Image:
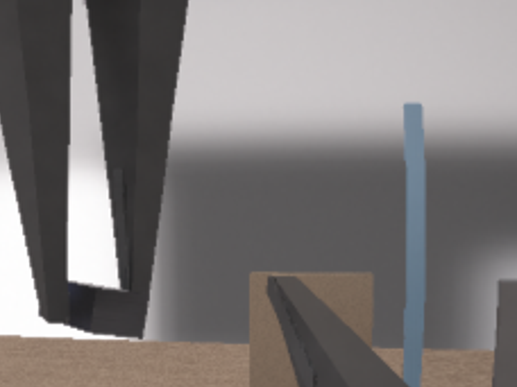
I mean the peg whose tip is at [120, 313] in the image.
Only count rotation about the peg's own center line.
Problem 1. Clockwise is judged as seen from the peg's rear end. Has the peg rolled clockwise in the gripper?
no
